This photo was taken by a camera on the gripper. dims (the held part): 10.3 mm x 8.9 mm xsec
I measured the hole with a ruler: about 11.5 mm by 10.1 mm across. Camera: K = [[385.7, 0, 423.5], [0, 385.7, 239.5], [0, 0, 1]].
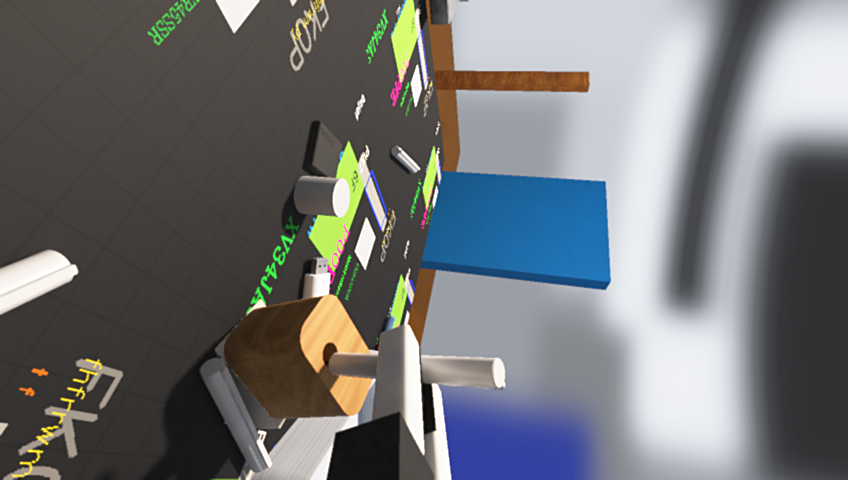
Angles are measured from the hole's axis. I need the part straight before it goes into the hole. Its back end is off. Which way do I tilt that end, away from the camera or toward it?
Away from the camera.

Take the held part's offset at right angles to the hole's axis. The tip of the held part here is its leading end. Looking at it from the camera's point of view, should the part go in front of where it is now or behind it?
front

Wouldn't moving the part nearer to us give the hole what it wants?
Yes

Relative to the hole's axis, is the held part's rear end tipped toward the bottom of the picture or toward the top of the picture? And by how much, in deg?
6° down

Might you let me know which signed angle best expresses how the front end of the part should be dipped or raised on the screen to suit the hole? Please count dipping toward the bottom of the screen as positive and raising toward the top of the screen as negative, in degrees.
+6°
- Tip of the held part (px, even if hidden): [336, 363]

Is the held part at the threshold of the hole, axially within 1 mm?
Yes
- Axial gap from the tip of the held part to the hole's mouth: 0.9 mm
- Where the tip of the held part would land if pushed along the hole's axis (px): [334, 363]
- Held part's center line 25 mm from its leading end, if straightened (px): [389, 358]
